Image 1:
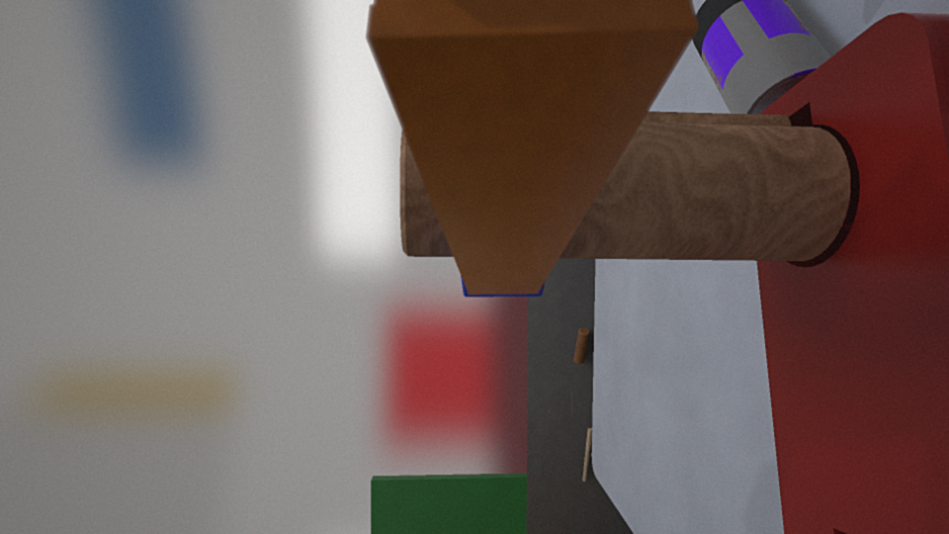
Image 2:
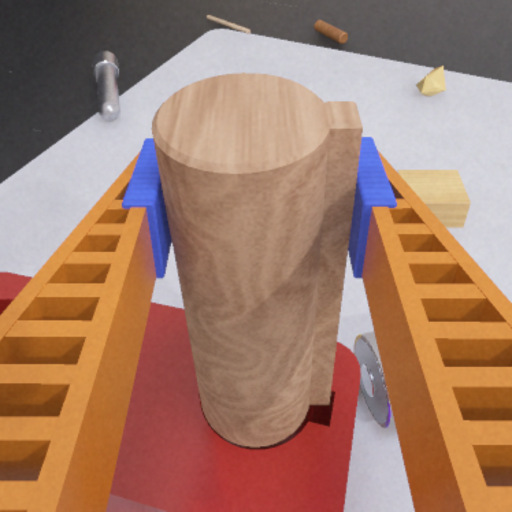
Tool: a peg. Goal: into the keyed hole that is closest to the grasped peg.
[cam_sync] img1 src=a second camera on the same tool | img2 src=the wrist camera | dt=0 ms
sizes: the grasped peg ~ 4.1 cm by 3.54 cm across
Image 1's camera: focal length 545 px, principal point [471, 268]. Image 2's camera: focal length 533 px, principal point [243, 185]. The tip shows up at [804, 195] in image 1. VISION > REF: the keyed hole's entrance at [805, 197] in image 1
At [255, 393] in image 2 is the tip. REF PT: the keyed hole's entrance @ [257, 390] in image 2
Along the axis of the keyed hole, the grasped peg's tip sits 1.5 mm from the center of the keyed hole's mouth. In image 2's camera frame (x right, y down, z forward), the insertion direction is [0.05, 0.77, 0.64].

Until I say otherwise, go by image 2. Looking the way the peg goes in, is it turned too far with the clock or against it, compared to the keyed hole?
Against it
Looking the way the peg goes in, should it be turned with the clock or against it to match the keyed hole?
With it
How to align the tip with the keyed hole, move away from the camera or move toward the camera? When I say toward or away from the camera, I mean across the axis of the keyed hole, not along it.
away
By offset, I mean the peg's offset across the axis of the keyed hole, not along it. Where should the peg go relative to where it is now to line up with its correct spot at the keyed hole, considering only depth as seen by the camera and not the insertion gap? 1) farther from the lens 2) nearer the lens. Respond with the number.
1
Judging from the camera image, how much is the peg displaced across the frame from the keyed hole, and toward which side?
0.7 mm toward the left
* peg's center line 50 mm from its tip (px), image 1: [621, 191]
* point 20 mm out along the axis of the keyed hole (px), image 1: [734, 196]
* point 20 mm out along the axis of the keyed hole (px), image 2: [255, 356]
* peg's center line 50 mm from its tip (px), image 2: [250, 295]
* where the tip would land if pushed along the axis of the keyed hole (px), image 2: [255, 395]
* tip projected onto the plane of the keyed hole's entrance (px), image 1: [810, 195]
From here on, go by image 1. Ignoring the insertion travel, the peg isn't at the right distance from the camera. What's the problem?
It's too close to the camera.
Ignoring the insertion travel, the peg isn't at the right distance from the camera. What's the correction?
Move it farther from the camera.
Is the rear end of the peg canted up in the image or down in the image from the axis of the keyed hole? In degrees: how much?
0°
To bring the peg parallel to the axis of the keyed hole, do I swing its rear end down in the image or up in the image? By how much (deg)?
0°
